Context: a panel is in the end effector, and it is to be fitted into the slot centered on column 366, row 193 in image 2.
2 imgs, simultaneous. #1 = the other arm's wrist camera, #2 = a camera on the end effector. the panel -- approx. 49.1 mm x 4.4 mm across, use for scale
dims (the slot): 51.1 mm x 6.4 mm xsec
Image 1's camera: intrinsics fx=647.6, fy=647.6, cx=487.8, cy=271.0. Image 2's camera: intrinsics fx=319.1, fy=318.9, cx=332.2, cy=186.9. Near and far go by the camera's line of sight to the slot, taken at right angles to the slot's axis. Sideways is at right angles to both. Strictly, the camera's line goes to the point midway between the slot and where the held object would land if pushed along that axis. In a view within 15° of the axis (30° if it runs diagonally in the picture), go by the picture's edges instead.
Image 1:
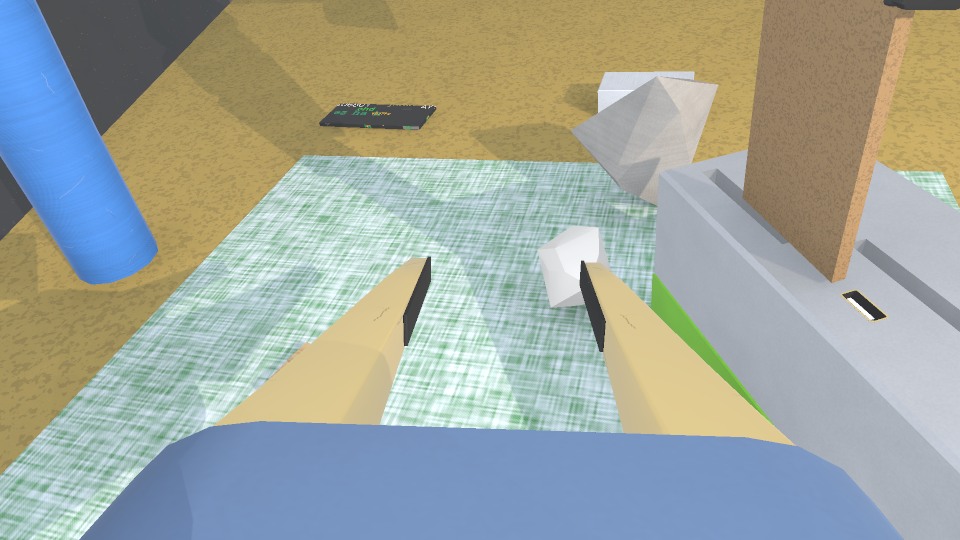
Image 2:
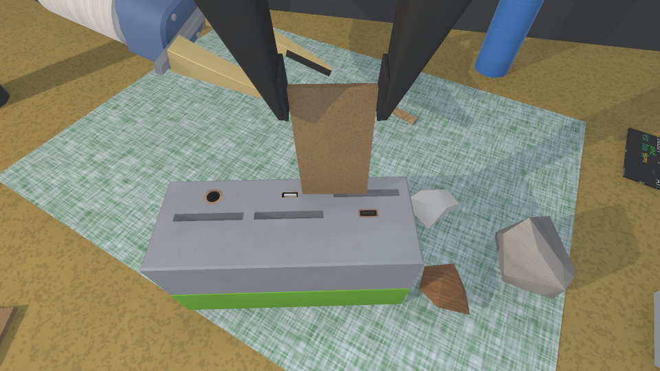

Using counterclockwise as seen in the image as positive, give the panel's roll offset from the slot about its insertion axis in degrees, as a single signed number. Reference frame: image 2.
-2
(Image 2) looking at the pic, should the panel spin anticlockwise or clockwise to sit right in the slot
anticlockwise
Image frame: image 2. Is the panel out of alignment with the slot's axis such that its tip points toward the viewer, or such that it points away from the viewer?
toward
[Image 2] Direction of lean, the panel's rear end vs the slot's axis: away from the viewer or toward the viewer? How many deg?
away, 2°
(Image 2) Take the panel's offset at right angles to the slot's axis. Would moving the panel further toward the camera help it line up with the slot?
No
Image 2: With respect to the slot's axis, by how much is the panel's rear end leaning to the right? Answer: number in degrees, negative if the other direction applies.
-1
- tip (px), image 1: (789, 235)
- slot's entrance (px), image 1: (746, 202)
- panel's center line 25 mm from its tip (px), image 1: (800, 169)
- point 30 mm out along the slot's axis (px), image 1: (758, 125)
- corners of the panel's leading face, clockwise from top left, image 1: (742, 198), (754, 195), (845, 279), (831, 283)
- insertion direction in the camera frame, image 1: [0.12, 0.77, 0.62]
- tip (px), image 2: (334, 191)
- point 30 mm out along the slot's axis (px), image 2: (369, 168)
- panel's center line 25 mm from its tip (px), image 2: (334, 170)
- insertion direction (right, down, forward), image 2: [0.00, 0.59, 0.81]
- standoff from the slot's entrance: 2.2 mm
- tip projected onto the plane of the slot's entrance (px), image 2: (334, 193)
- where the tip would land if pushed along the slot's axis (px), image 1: (788, 240)
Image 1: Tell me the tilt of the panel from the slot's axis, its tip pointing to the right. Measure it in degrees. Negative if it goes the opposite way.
1
